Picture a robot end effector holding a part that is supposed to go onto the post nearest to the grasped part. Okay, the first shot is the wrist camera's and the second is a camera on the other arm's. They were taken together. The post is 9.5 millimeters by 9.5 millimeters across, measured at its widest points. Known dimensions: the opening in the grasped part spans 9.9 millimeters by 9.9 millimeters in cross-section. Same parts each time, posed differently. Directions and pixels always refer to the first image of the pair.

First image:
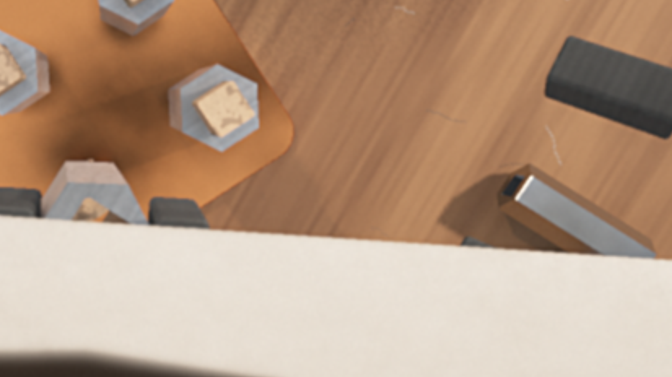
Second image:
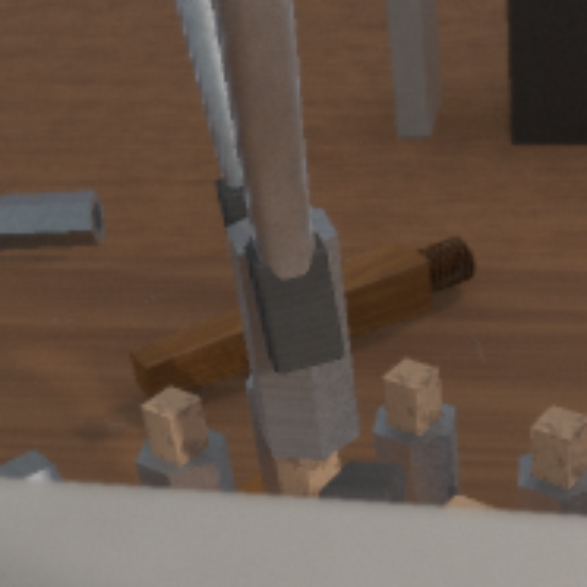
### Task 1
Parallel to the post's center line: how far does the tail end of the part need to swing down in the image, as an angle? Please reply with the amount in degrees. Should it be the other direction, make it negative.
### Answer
0

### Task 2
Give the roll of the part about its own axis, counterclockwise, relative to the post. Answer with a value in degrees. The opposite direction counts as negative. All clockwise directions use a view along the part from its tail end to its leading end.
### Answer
24

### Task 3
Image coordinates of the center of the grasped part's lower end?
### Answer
[87, 202]

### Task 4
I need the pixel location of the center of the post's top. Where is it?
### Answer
[81, 203]

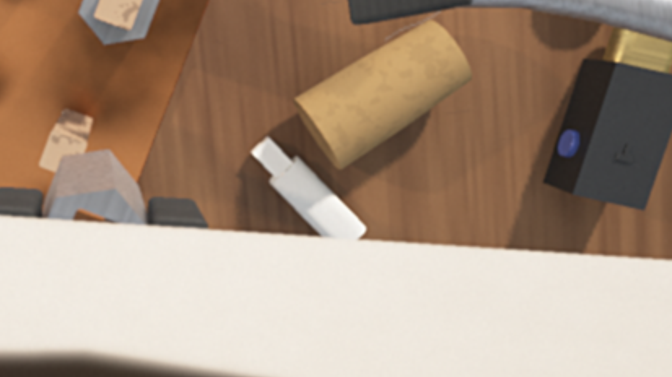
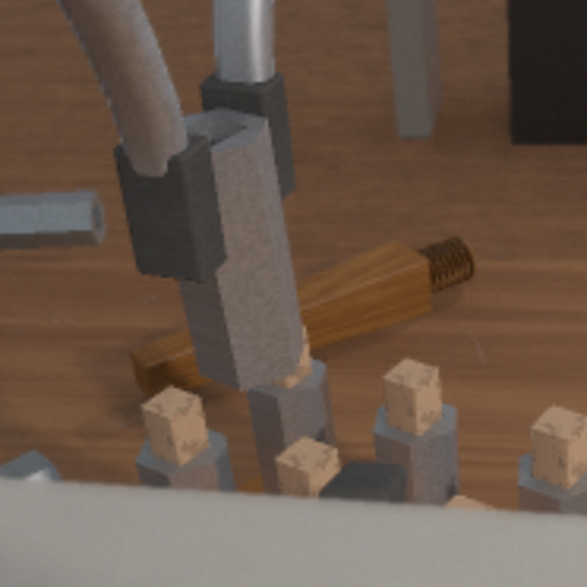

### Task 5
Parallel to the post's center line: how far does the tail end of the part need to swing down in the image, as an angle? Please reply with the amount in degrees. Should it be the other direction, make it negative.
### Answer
-1

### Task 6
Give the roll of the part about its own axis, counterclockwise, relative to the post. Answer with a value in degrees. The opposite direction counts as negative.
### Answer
-1

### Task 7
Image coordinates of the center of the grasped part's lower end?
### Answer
[91, 192]

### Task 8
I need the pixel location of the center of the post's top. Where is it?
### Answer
[62, 154]

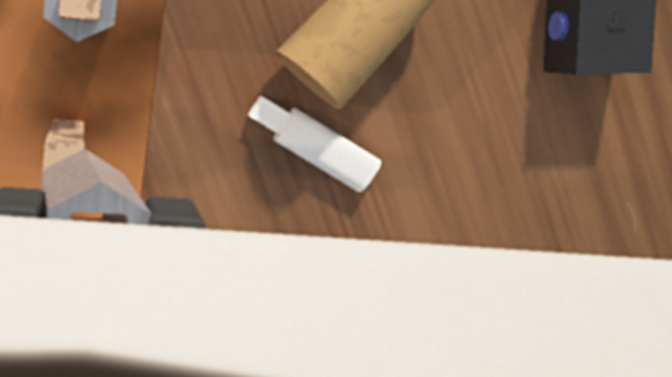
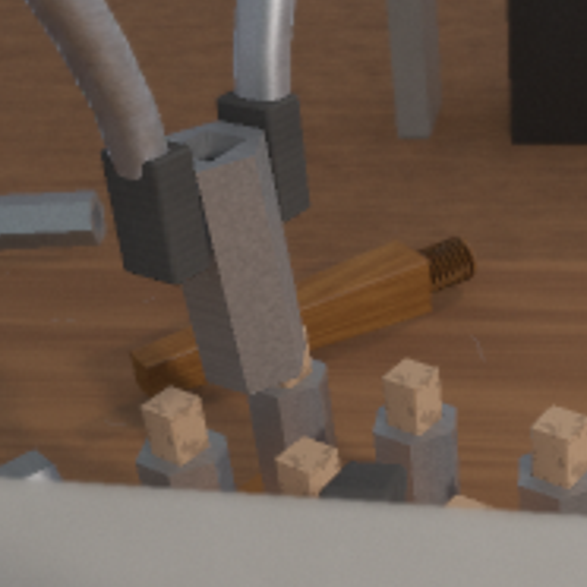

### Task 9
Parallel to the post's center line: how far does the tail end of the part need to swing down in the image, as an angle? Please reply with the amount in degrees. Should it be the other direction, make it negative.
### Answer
-1

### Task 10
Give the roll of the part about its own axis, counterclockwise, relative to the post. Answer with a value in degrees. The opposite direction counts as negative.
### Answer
3

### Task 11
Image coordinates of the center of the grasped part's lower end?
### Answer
[81, 195]

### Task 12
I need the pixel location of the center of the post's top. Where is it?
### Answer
[63, 159]
